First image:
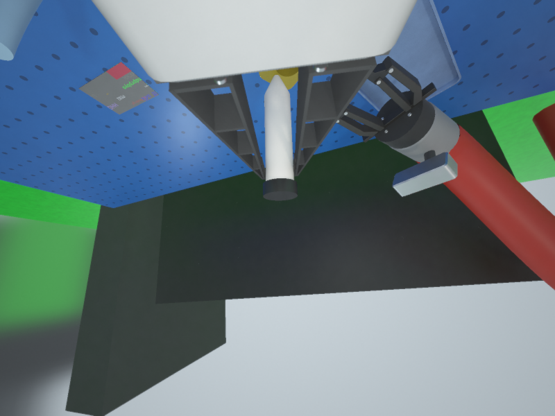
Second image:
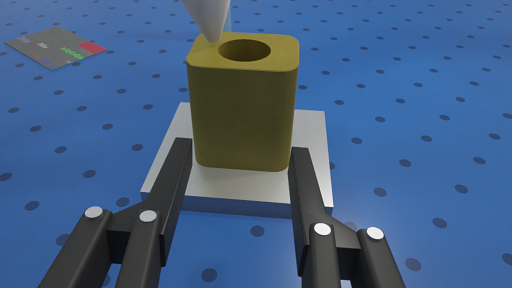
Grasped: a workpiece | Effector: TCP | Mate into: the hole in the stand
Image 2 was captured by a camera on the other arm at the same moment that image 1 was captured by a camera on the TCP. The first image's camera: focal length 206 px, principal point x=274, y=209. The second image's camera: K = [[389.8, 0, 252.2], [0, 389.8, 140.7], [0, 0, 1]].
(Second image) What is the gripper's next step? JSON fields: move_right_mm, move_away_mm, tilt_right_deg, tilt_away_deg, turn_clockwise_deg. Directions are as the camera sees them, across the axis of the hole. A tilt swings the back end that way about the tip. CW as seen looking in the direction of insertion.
{"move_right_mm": 15.1, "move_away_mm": -6.1, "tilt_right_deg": 7, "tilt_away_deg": -1, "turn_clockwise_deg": 0}
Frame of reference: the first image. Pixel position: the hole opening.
x=288, y=64
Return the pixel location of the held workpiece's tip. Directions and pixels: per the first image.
x=276, y=77
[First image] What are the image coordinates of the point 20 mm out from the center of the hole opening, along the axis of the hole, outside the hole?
x=290, y=79
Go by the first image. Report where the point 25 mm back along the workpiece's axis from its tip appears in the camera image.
x=277, y=98
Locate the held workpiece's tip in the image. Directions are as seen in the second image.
x=213, y=40
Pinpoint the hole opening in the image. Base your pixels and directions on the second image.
x=244, y=49
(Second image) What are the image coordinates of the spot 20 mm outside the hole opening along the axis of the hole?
x=244, y=9
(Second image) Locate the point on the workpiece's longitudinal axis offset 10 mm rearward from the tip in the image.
x=210, y=20
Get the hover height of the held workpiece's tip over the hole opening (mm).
2.6
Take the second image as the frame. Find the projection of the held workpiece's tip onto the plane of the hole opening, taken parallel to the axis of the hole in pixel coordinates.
x=214, y=45
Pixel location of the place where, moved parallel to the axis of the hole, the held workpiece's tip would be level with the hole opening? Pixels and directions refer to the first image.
x=276, y=75
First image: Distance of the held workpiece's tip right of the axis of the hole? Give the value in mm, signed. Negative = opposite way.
-13.6
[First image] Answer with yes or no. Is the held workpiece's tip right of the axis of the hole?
No
